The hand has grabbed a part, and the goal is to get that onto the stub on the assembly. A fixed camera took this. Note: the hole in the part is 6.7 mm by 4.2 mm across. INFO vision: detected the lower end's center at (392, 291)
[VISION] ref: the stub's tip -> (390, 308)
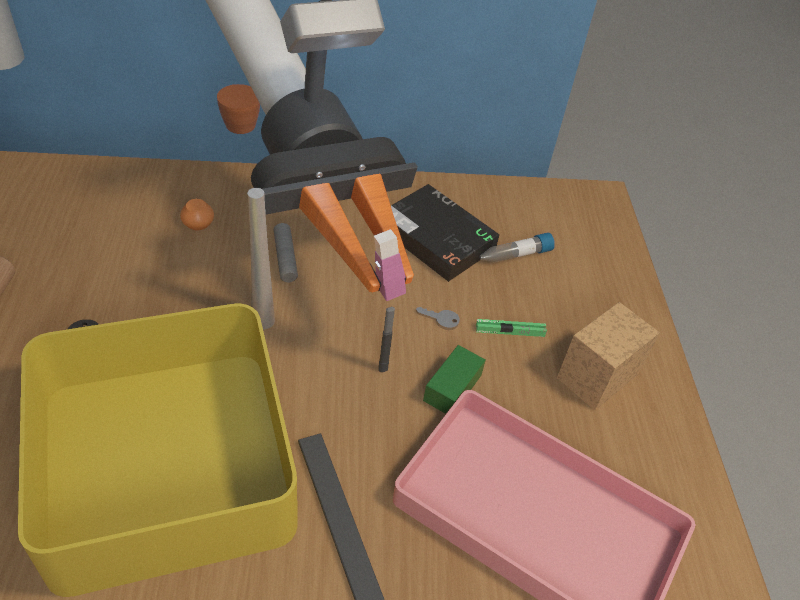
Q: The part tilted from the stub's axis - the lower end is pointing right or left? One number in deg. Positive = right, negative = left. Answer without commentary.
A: 10
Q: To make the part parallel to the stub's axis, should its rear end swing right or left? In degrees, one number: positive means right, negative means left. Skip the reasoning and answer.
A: 10
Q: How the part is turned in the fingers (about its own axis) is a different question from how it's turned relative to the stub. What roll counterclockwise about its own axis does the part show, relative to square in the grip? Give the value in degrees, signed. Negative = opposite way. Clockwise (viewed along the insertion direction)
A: -1
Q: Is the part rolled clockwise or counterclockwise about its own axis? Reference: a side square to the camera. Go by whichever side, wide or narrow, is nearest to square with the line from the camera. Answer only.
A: counterclockwise
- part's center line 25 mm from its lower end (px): (389, 265)
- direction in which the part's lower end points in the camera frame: [0.09, 0.69, 0.72]
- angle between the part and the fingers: 78 degrees
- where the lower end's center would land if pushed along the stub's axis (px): (390, 307)
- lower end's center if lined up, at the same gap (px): (392, 292)
